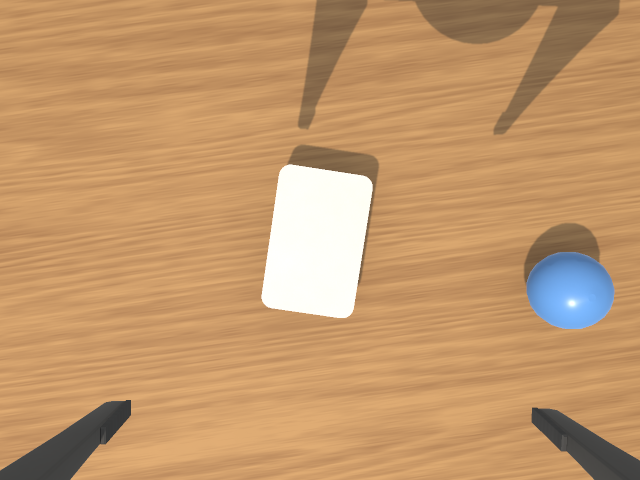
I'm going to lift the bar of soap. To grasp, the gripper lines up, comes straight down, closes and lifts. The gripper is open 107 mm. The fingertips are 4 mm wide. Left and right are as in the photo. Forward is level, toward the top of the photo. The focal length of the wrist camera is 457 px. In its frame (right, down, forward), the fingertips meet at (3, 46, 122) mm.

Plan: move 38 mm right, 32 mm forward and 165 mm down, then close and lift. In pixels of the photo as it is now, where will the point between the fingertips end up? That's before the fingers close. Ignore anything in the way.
(381, 242)

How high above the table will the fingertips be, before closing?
6 mm

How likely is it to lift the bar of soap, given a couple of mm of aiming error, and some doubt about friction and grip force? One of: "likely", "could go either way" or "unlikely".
unlikely

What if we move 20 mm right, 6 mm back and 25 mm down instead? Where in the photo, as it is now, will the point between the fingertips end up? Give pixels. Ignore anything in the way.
(391, 392)

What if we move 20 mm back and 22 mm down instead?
(329, 439)

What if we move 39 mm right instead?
(478, 409)

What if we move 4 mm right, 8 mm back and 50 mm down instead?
(338, 372)
